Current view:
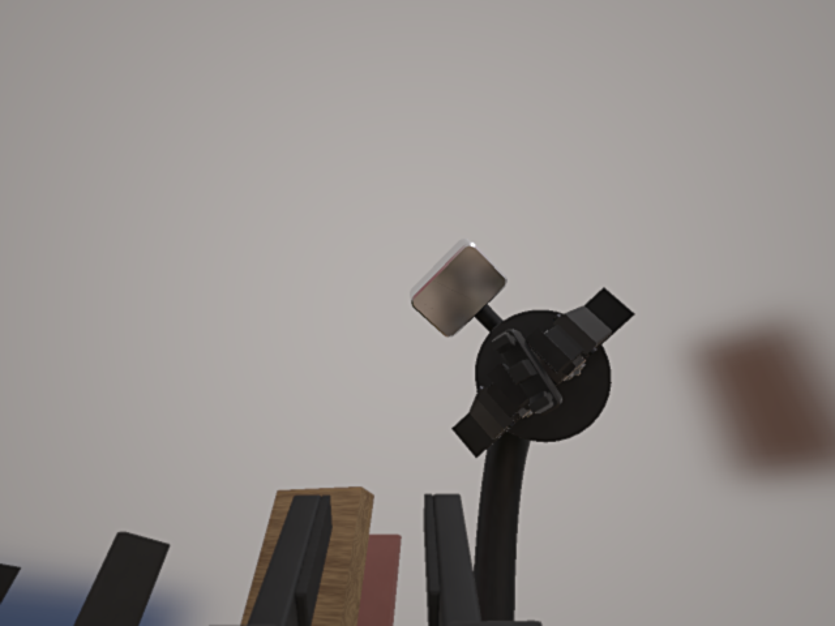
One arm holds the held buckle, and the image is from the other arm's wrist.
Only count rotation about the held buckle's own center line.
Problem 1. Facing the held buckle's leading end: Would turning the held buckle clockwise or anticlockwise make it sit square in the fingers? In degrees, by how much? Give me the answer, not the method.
anticlockwise, 12 degrees

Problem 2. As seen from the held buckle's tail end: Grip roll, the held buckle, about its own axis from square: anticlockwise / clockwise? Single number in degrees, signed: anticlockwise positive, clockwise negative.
12

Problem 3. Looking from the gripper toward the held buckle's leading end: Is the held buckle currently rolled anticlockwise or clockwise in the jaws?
anticlockwise

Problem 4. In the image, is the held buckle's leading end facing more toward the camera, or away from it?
toward
